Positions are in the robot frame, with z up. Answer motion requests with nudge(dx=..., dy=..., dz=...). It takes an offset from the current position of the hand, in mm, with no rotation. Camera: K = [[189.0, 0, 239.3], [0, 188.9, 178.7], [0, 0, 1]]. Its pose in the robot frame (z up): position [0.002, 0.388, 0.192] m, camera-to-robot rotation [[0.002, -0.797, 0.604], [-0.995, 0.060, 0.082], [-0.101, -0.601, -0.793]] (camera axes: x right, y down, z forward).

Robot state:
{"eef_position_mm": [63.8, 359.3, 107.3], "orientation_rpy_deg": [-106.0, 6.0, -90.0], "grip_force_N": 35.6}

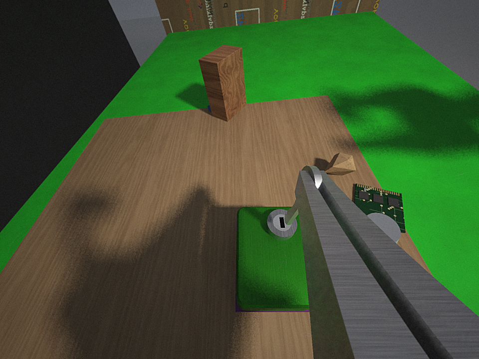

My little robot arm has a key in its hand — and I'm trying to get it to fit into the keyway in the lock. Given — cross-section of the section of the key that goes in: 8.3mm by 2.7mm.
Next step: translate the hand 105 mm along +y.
nudge(dx=0.0, dy=105.0, dz=0.0)
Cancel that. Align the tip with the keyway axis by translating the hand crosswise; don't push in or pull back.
nudge(dx=4.8, dy=0.0, dz=0.0)
